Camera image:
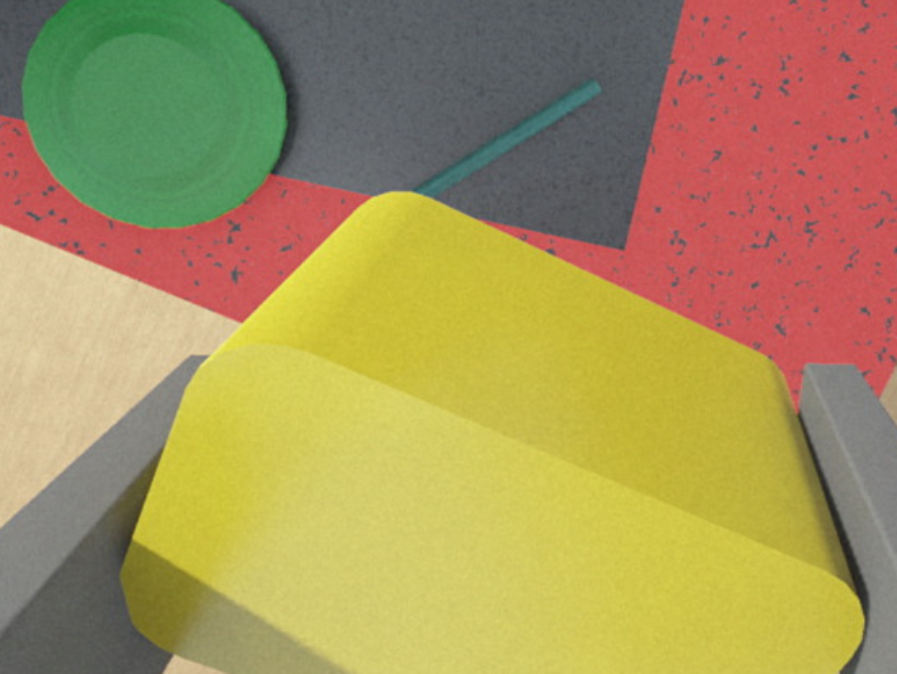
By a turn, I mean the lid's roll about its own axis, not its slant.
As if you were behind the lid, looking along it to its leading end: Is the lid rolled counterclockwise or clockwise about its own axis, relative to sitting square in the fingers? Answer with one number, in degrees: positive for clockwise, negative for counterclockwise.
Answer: 25

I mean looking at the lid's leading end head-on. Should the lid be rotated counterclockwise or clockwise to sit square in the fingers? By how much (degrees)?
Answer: 25 degrees clockwise
